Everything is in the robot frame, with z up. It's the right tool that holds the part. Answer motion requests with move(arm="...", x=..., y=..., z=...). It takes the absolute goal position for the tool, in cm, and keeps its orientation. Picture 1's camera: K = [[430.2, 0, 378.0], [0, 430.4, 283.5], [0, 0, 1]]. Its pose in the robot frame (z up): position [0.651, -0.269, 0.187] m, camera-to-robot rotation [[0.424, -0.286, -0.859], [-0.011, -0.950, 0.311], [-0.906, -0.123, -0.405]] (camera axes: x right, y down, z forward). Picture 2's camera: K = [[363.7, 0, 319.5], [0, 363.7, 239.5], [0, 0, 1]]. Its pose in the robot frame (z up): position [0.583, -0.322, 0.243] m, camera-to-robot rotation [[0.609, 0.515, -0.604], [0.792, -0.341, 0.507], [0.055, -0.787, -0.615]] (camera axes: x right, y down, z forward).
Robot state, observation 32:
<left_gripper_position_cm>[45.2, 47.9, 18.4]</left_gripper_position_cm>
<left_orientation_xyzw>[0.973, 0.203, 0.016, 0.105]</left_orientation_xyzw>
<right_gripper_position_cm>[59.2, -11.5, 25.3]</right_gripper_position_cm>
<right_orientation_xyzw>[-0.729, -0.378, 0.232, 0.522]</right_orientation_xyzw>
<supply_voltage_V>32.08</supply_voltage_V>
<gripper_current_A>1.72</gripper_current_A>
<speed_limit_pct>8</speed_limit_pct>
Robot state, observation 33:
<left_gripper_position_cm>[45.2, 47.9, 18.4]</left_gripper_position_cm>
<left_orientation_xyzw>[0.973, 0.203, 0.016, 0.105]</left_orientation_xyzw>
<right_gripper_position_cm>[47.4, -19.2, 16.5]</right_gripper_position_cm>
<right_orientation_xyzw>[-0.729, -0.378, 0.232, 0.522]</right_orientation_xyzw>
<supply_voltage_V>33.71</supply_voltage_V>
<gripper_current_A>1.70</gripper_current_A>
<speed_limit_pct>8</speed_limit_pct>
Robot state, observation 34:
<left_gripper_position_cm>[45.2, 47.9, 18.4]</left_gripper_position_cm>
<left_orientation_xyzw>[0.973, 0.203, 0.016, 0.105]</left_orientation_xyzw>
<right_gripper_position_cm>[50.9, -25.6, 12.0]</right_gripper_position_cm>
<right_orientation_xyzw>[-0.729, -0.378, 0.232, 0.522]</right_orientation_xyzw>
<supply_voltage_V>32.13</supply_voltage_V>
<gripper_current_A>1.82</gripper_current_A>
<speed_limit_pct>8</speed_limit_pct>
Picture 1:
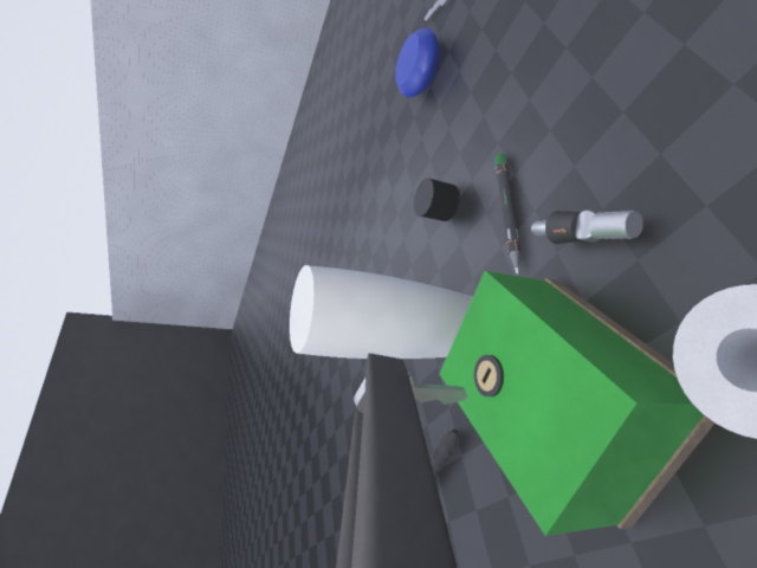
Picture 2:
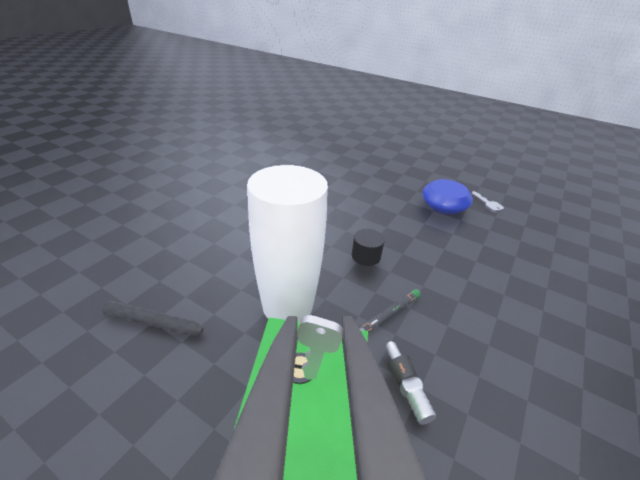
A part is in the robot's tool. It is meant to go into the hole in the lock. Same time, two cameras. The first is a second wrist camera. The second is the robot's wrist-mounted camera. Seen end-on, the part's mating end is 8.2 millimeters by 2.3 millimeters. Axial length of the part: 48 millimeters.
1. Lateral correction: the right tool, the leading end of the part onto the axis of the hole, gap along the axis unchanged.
move(arm="right", x=48.7, y=-24.5, z=12.0)
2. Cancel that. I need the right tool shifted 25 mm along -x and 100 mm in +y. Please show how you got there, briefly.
Now at [50.9, -25.6, 12.0]
Move by [-2.5, 10.0, 0.0]
x: 50.9 - 2.5 = 48.4
y: -25.6 + 10.0 = -15.6
z: 12.0 + 0.0 = 12.0
Answer: move(arm="right", x=48.4, y=-15.6, z=12.0)
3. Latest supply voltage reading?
32.13 V
